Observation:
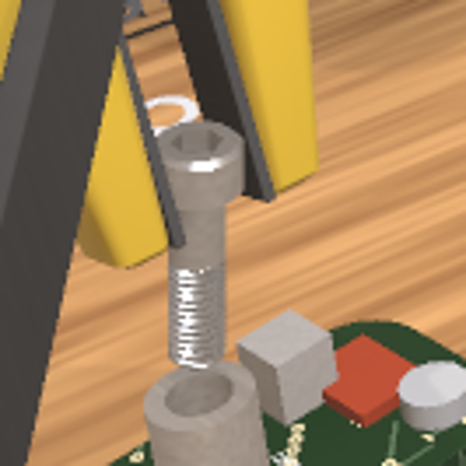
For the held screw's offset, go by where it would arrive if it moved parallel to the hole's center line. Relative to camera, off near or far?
Far

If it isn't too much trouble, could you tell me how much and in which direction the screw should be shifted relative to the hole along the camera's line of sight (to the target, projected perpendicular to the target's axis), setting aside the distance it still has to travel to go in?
5 mm toward the camera

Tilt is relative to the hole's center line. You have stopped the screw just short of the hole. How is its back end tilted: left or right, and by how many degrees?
Right, 9°

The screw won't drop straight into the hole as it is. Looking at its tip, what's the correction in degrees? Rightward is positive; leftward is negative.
+9°
